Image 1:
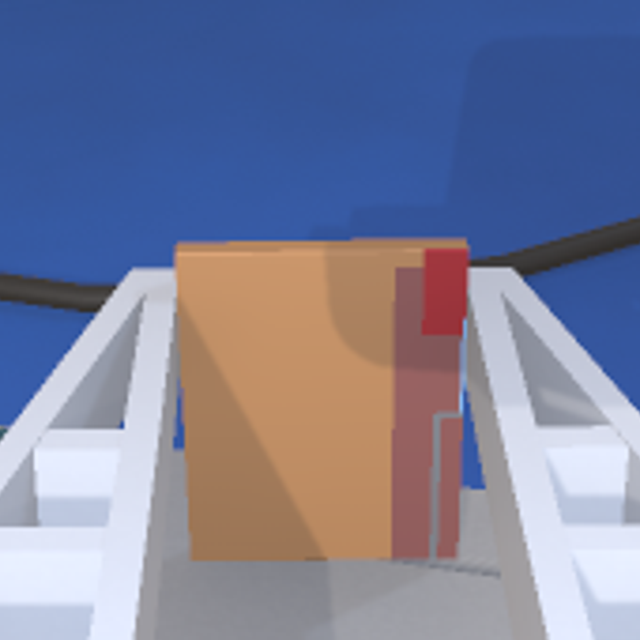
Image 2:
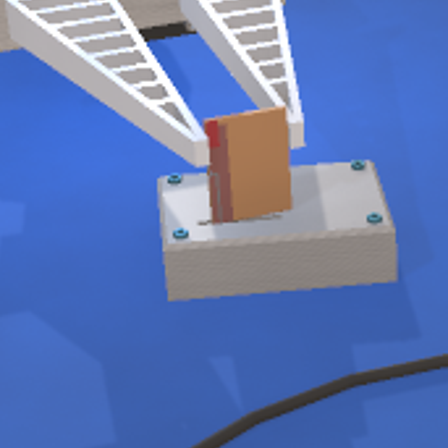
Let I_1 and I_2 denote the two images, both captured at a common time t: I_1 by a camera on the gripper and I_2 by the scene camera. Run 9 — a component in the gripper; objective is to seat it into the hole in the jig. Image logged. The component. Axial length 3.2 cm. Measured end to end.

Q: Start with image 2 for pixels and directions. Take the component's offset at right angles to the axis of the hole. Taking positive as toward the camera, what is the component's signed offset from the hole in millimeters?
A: -1.8 mm

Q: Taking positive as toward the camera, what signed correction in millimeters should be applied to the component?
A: +1.8 mm

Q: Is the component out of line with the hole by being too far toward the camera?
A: No

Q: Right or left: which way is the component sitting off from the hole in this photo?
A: right

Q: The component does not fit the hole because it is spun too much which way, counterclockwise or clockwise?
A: counterclockwise

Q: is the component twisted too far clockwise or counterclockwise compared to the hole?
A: counterclockwise
